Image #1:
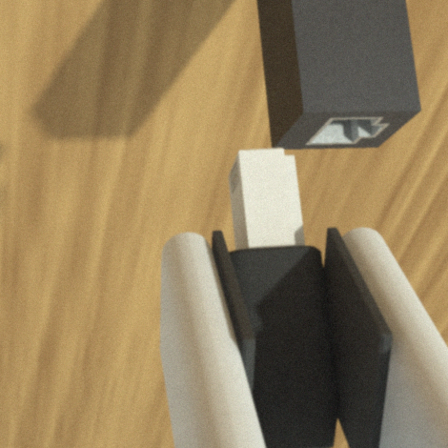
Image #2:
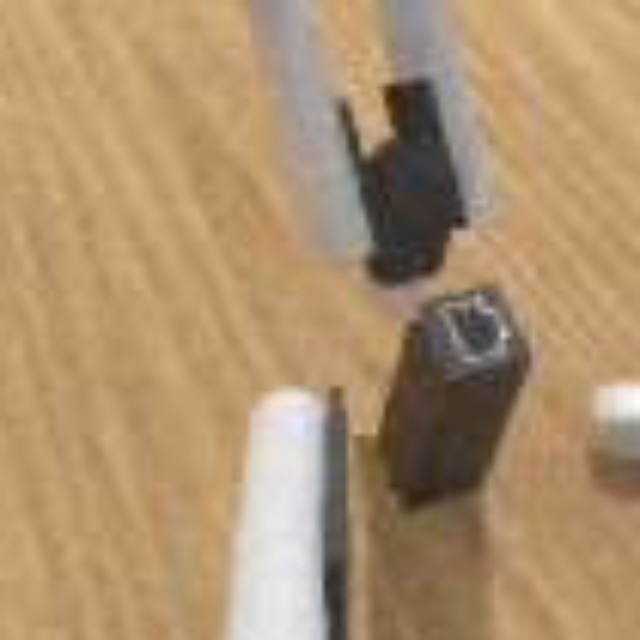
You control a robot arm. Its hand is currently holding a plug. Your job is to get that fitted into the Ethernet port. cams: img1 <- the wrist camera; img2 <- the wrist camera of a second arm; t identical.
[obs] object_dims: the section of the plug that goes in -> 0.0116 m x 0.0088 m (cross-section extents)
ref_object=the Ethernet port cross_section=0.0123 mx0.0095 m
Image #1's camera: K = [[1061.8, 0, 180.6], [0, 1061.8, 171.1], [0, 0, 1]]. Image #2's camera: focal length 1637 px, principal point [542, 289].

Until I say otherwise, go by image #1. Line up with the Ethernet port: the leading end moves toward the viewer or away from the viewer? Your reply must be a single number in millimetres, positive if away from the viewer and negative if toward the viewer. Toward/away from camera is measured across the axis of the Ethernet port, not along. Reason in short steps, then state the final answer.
Image #1: leading end at [254, 161], Ethernet port at [343, 131]
Image #2: leading end at [387, 303], Ethernet port at [473, 330]
Let g be the gap along the axis, d the offset away from image #1's camera, and s the offset to the right in image #1
s ≈ -14.0 mm
In image #1 it looks 2.9 mm out along the axis: 0.96 g + 0.29 d + 0.01 s = 2.9
In image #2 it looks -17.6 mm across the axis (right is positive): 0.82 d + 0.57 s = -17.6
Solving: g = 6.7 mm, d = -11.7 mm
So: +11.7

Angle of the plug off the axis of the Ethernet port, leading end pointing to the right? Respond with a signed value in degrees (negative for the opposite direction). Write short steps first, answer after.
Leading end at [254, 161]
30 mm back along its center line: [277, 362]
If it were straight, that would be at [274, 363]
The difference has a component of 3.4 px to the right
At about 7.09 px/mm, that's 3.4 / 7.09 = 0.5 mm
Its back end leans asin(0.5 / 30) = 1° that way, so its leading end points to the left
So: -1

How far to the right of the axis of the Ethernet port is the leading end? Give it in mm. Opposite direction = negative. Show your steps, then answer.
Leading end at [254, 161], Ethernet port at [343, 131]
Gap along the axis ≈ 6.6 mm
Pushed straight in, it lands at [250, 119]
Its miss has a component of 90.6 px to the left
Scale that way ≈ 6.47 px/mm
Offset = 90.6 / 6.47 = 14.0 mm
So: -14.0

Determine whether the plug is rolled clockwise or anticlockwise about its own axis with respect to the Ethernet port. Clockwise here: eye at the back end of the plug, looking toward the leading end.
Anticlockwise

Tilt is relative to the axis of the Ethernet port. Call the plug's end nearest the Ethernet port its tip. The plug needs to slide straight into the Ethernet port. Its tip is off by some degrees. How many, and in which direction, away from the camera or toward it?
3 degrees, away from the camera.

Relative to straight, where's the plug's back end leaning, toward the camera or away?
It's leaning toward the camera.

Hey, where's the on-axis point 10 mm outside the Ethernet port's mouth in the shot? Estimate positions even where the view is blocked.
[350, 191]

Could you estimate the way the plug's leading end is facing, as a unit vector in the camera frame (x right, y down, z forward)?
[-0.08, -0.95, 0.31]

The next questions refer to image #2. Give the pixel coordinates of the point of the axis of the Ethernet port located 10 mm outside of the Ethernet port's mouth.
[482, 302]

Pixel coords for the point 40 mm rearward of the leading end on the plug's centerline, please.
[415, 166]

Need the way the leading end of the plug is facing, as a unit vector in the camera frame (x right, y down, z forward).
[-0.19, 0.62, 0.76]

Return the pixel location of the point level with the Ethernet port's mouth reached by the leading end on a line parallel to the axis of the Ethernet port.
[382, 321]
